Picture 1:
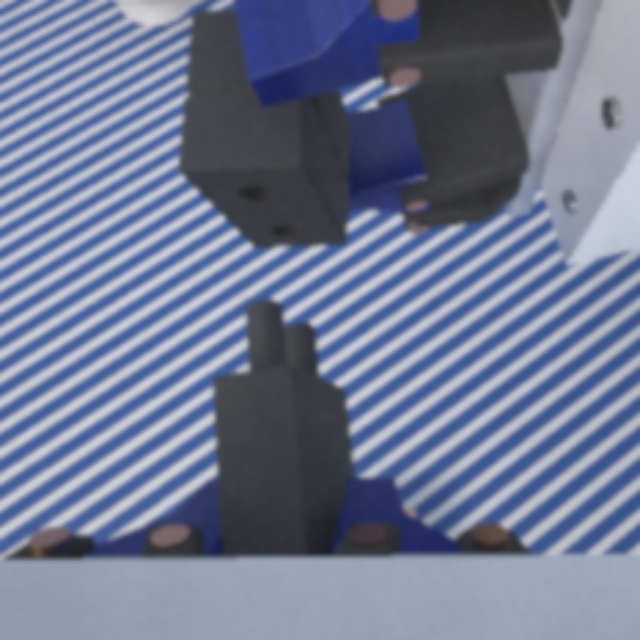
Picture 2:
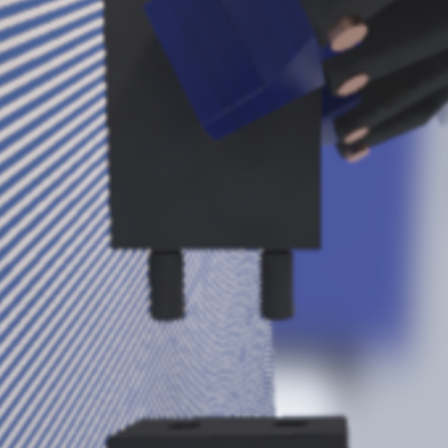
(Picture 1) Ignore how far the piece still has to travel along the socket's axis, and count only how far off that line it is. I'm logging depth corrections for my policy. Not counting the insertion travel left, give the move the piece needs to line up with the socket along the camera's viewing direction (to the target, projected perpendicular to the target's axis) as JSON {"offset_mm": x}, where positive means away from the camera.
{"offset_mm": -1.4}
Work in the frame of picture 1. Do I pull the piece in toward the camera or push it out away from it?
Pull it in toward the camera, 1.4 mm.
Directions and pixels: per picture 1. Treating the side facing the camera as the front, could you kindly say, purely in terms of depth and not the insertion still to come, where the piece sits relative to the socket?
Behind it
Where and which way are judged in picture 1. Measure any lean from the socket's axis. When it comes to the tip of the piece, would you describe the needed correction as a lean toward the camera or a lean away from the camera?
Toward
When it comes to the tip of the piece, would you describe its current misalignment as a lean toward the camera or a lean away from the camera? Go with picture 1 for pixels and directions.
Away
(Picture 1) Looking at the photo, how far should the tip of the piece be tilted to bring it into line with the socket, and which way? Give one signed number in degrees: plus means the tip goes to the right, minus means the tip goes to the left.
7°
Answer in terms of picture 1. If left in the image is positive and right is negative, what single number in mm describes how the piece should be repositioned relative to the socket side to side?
+2.2 mm
